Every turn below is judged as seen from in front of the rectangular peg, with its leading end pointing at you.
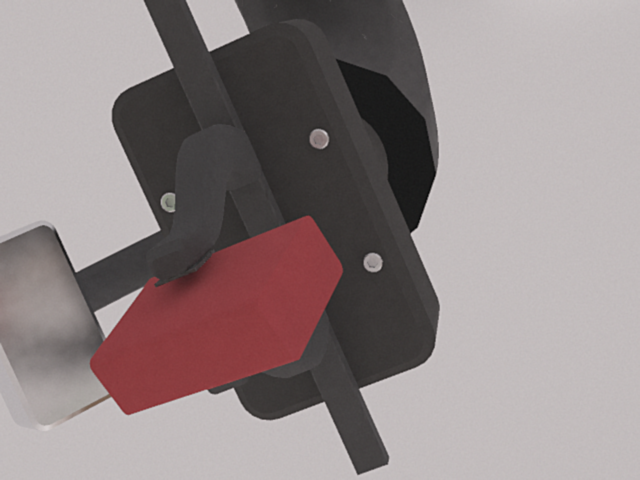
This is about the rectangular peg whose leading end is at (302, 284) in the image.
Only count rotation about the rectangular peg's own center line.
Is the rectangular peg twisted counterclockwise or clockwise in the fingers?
Counterclockwise
